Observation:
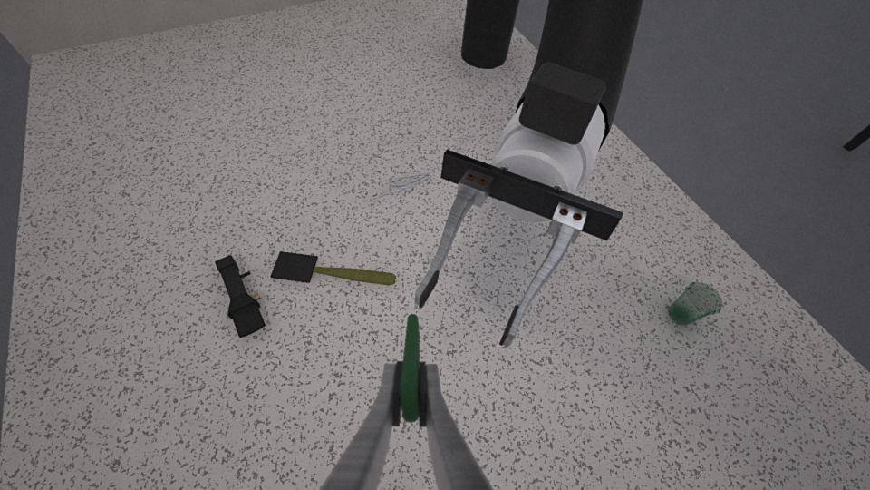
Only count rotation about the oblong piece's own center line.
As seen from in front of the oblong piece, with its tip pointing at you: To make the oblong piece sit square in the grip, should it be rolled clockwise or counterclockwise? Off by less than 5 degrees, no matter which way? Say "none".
counterclockwise
